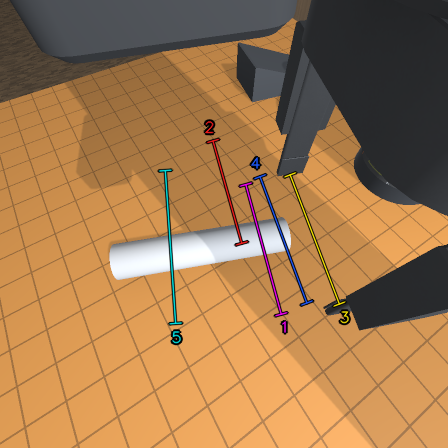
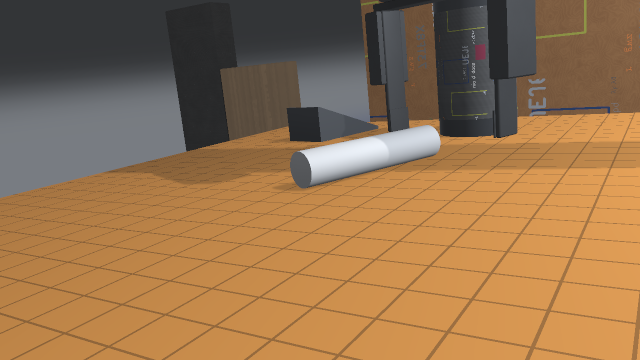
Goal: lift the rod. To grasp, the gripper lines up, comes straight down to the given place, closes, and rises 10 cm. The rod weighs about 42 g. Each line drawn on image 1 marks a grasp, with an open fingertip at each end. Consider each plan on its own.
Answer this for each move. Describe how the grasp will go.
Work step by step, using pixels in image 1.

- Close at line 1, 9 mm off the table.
Open fingertips: (245, 184) and (281, 314)
Way in: clear.
The fingers overlap it by 14 mm from their tips.
Width at the pads: 22 mm
Once gripped, the pads press on it head-on.
Weight: about 42 g
Center of mass: (203, 247), 40 mm horizontally from the middle of where it's gripped
The pads can hold that.
Answer: It's held firmly, and lifts cleanly.

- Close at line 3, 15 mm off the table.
Open fingertips: (290, 174) and (339, 304)
Way in: clear.
Between the pads: nothing. They close 7 mm to the side of it.
Answer: The fingers miss it, and close on air.

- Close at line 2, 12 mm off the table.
Open fingertips: (213, 140) and (241, 243)
Way in: a finger hits the rod at (257, 233).
Answer: A finger hits the rod on the way in.

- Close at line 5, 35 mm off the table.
Open fingertips: (165, 170) and (175, 323)
Way in: clear.
Between the pads: nothing. They close 12 mm short of it.
Answer: The fingers miss it, and close on air.
